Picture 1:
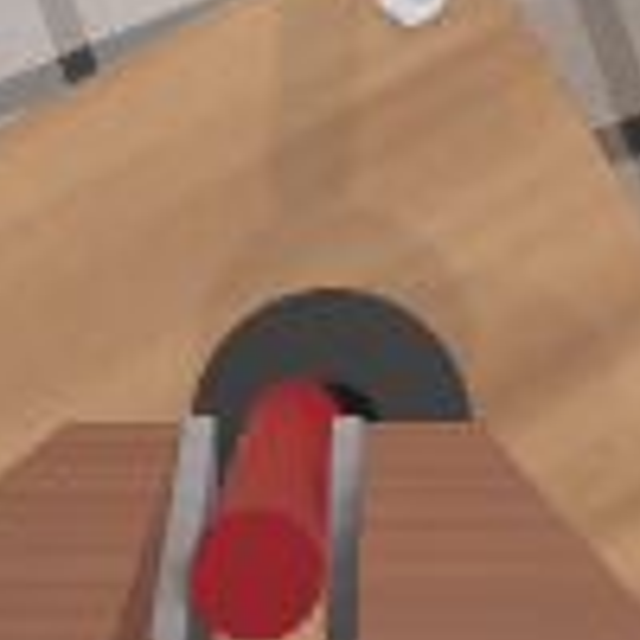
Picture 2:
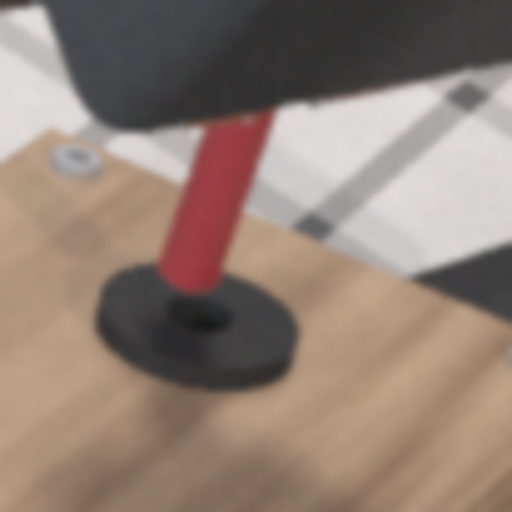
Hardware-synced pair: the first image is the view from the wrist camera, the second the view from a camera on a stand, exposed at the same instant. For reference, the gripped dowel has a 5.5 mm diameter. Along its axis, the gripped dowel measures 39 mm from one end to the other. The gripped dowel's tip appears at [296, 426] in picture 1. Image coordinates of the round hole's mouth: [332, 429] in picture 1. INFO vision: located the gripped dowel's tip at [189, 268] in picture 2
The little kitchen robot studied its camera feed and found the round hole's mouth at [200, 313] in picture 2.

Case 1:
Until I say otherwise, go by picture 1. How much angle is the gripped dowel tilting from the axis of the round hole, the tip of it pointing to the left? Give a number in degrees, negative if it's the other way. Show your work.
Tip at [296, 426]
30 mm back along its center line: [267, 530]
If it were straight, that would be at [320, 390]
The difference has a component of 51.5 px to the left
At about 22.29 px/mm, that's 51.5 / 22.29 = 2.3 mm
Its back end leans asin(2.3 / 30) = 4° that way, so its tip points to the right
So: -4
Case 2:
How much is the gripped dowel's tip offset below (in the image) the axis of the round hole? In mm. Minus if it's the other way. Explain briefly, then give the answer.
Tip at [296, 426], round hole at [332, 429]
Gap along the axis ≈ 4.8 mm
Pushed straight in, it lands at [293, 430]
Its miss has a component of 1.6 px toward the bottom of the picture
Scale that way ≈ 16.44 px/mm
Offset = 1.6 / 16.44 = 0.1 mm
So: 0.1
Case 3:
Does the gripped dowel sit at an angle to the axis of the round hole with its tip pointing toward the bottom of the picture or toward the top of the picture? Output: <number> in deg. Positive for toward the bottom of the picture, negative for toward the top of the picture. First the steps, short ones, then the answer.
Tip at [296, 426]
30 mm back along its center line: [267, 530]
If it were straight, that would be at [320, 390]
The difference has a component of 140.1 px toward the bottom of the picture
At about 22.55 px/mm, that's 140.1 / 22.55 = 6.2 mm
Its back end leans asin(6.2 / 30) = 12° that way, so its tip points toward the top of the picture
So: -12
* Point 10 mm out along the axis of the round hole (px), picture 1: [341, 419]
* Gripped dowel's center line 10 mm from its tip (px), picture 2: [219, 181]
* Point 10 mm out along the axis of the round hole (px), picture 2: [225, 211]
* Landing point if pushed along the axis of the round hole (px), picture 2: [177, 317]
